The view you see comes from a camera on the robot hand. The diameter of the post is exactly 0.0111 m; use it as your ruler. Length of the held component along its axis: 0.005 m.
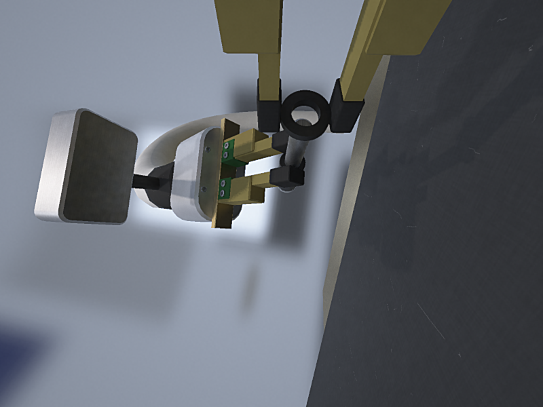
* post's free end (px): (302, 127)
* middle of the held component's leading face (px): (304, 118)
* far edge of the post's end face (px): (304, 119)
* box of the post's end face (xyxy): [293, 119, 311, 135]
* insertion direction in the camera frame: [-0.01, 0.18, 0.98]
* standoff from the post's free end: 1.3 mm
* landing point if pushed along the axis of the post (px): (303, 119)
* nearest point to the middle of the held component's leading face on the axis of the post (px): (302, 125)
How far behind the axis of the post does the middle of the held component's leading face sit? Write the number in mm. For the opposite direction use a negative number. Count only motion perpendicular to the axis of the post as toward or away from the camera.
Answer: +4.0
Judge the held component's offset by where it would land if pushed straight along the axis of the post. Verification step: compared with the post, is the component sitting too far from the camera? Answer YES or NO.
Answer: YES
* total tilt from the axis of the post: 0.0°
